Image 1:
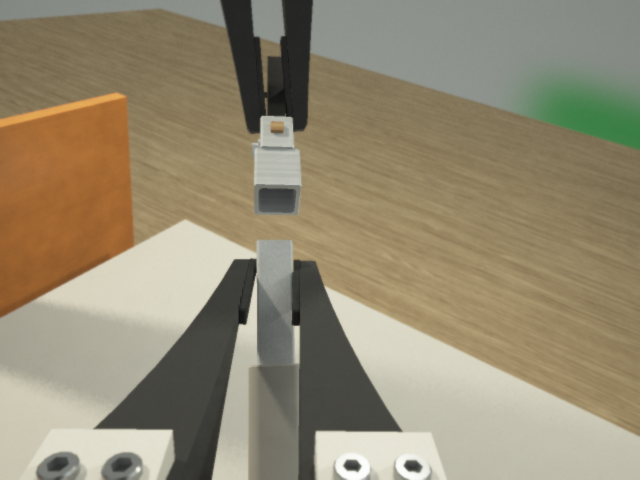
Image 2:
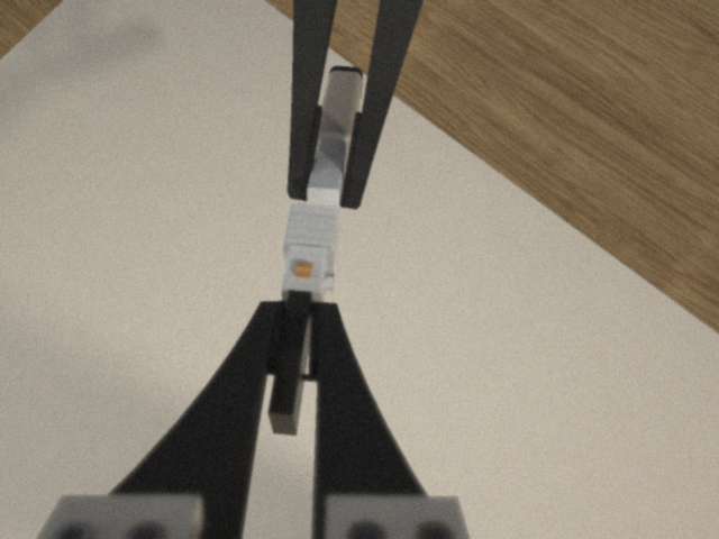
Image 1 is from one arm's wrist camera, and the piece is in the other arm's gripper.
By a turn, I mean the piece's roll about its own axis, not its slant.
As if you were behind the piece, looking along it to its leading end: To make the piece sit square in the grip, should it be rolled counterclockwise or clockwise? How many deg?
Clockwise, 2 deg

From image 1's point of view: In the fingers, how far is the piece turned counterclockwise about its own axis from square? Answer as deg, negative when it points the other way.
-2
